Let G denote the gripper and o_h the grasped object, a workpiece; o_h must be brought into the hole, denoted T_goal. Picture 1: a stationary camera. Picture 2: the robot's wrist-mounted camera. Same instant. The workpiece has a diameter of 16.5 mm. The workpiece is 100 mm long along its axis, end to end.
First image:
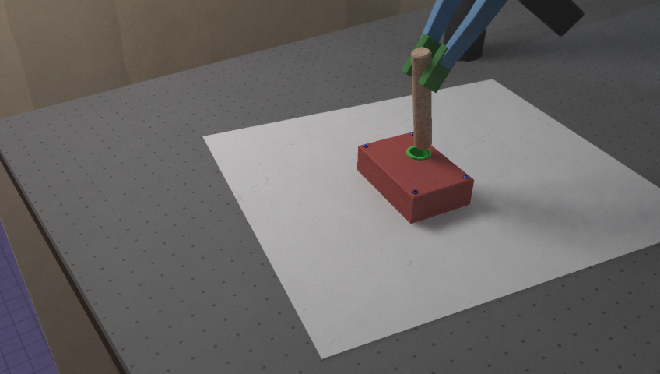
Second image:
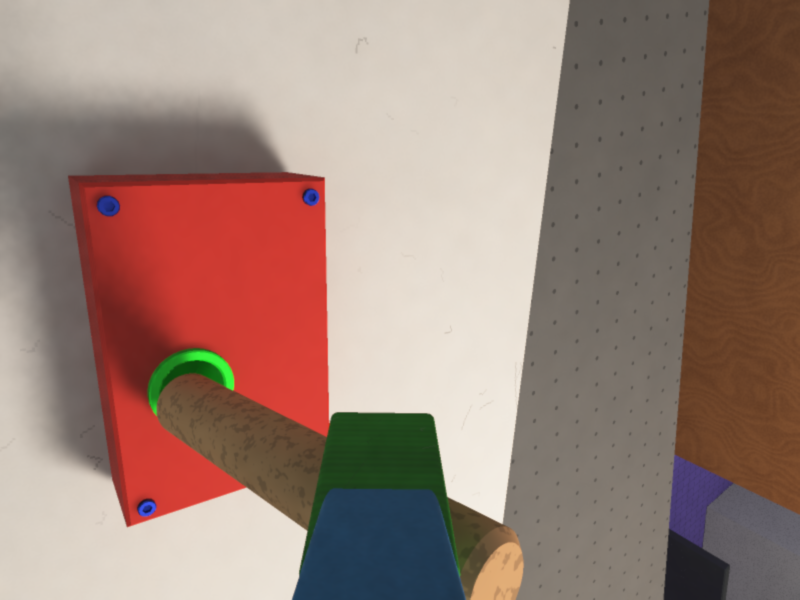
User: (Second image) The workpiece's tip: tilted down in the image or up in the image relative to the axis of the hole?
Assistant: down
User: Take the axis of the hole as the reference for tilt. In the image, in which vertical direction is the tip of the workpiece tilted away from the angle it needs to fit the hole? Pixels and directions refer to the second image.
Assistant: Down
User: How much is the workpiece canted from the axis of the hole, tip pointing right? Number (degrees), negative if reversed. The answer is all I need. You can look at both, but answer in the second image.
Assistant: -11
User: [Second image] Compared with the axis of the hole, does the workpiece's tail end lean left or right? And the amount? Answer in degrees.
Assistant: right, 11°
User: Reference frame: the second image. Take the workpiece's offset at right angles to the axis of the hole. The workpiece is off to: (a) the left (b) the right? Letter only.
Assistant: a
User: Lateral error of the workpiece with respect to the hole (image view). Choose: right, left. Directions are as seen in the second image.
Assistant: Left
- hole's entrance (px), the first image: x=419, y=151
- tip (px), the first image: x=422, y=145
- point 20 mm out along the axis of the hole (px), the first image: x=421, y=133
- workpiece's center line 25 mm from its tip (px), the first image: x=422, y=124
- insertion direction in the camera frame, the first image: [-0.01, 0.82, 0.58]
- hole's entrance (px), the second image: x=193, y=390
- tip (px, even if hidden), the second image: x=185, y=402
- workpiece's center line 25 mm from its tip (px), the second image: x=231, y=430
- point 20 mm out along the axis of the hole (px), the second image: x=215, y=419
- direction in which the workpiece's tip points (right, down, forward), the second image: [-0.71, -0.14, 0.69]
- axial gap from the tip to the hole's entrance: 6 mm
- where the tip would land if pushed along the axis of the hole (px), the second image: x=179, y=393
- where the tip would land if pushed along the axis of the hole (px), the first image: x=422, y=150
